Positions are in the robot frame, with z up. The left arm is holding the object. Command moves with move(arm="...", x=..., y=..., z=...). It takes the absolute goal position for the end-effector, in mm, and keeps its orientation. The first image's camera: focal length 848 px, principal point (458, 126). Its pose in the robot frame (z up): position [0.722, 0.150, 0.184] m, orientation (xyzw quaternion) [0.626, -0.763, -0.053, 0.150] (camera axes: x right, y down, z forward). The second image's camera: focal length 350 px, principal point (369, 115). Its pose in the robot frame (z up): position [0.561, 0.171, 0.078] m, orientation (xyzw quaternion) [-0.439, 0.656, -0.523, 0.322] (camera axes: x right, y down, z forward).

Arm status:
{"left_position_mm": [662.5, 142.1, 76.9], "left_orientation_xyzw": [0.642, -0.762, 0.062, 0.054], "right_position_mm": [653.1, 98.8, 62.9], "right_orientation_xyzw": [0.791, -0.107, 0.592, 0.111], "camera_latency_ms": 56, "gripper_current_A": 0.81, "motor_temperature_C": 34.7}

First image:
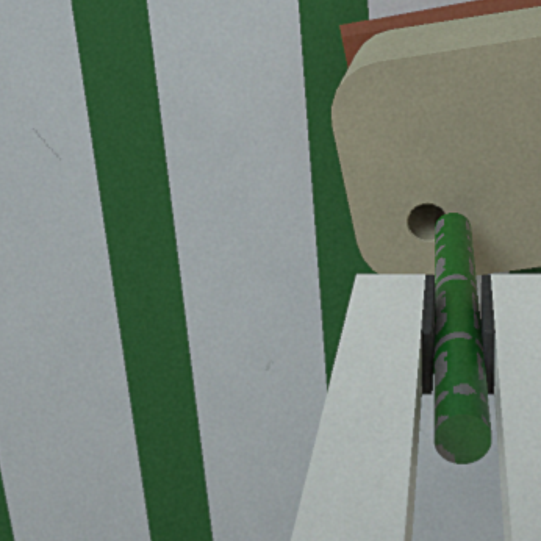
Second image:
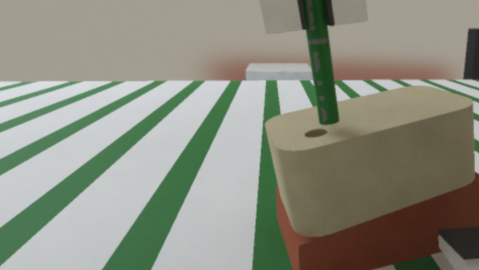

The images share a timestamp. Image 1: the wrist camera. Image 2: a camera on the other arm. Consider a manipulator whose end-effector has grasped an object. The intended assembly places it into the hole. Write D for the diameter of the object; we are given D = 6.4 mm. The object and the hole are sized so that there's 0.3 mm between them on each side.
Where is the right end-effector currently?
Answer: [653.1, 98.8, 62.9]
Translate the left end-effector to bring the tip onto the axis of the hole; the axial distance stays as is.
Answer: move(arm="left", x=663.3, y=146.5, z=76.2)
